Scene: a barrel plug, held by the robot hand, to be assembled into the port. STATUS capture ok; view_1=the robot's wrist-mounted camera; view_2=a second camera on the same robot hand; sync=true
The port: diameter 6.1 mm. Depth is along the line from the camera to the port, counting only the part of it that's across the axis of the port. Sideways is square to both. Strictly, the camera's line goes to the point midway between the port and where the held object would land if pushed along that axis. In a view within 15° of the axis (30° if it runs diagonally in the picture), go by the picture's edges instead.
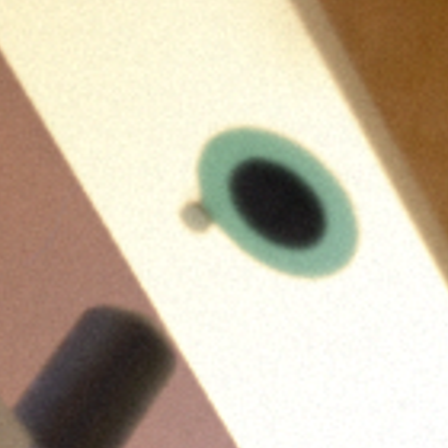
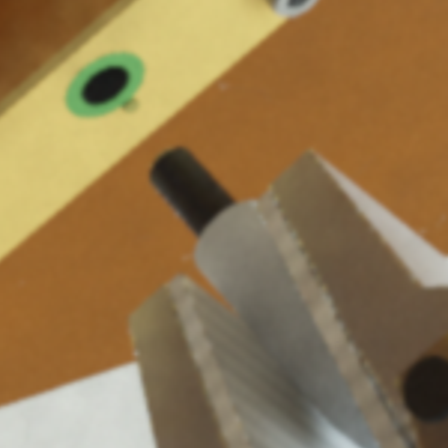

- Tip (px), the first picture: [135, 333]
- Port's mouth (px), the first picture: [277, 204]
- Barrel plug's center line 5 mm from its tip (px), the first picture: [83, 406]
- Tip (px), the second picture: [165, 162]
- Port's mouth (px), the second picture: [105, 85]
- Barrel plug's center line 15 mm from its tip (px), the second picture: [259, 266]
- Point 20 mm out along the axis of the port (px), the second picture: [203, 230]
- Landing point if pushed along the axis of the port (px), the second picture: [117, 91]
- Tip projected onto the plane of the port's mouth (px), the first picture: [247, 213]
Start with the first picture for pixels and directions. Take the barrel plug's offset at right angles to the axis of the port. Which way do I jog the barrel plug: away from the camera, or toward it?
toward
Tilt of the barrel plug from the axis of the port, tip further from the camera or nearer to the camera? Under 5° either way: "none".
none
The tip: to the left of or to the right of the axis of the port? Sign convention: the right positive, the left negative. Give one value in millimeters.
-0.8
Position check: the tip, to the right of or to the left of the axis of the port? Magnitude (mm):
0.8 mm left
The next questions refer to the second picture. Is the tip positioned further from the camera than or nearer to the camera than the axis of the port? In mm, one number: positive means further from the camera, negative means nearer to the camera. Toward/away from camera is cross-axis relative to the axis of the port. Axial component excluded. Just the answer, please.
2.3
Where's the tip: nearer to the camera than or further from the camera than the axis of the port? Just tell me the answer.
Further
